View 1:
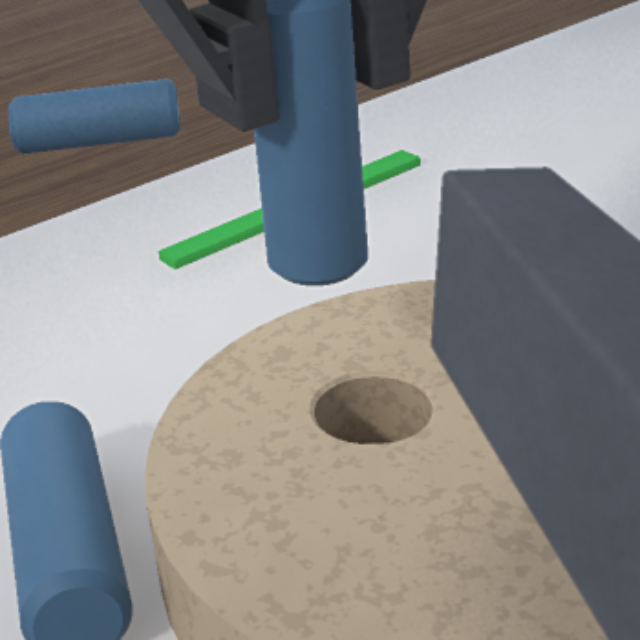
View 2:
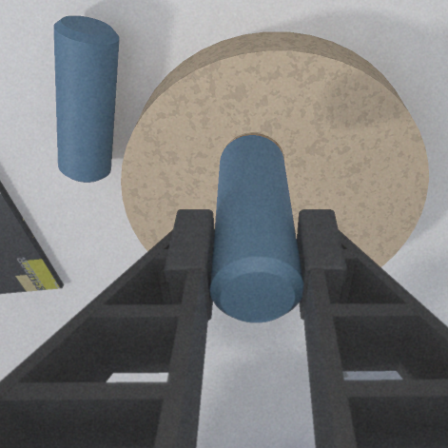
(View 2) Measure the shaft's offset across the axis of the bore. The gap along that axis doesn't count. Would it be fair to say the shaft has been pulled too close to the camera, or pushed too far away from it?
pulled
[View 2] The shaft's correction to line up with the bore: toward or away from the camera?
Away
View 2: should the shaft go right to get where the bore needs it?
yes
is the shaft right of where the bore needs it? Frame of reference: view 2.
no
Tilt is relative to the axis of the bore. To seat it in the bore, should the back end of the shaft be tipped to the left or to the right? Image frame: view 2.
left
